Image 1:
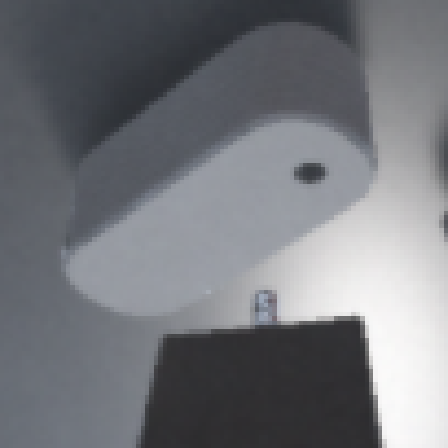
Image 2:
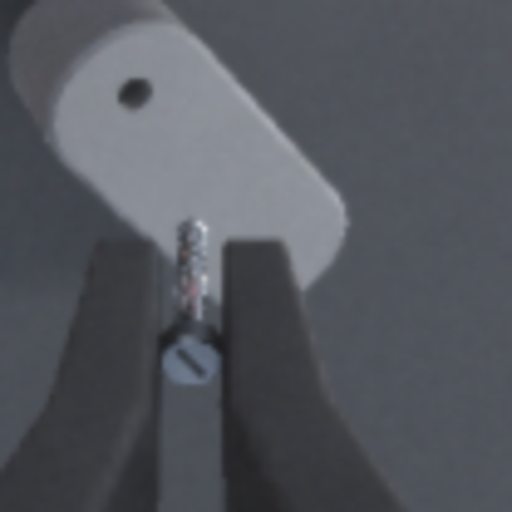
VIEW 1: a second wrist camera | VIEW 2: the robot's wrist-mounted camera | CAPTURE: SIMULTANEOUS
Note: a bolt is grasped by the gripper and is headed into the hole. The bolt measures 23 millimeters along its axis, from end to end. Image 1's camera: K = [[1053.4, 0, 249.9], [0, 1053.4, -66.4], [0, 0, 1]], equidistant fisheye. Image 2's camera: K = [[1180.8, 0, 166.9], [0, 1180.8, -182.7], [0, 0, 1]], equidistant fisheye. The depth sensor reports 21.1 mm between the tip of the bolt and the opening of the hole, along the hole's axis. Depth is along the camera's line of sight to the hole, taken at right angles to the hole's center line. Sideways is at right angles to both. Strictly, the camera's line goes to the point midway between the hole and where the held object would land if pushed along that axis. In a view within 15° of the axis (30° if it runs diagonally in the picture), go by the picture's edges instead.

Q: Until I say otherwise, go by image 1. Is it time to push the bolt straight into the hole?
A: Not yet. Swing the bolt's tail end 22° away from the camera, pivoting on its leading end. Move the bolt 6.2 mm right and 1.1 mm away from the camera. Then guide it straight in.
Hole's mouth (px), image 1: (310, 172)
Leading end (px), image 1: (265, 298)
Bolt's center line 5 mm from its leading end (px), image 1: (265, 321)
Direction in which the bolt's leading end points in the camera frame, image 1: [0.02, -0.21, 0.98]
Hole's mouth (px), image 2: (135, 94)
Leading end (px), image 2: (190, 230)
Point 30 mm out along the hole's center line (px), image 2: (240, 222)
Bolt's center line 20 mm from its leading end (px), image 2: (190, 344)
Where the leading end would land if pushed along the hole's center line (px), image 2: (123, 140)
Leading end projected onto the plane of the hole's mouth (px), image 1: (263, 169)
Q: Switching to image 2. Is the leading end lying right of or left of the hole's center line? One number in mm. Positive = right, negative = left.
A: -4.5
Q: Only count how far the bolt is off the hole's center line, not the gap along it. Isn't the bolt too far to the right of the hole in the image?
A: No
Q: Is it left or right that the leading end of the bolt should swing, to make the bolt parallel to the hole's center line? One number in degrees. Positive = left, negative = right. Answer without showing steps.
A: 18
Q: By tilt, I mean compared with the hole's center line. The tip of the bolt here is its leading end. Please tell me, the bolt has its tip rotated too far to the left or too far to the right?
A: Too far to the right.
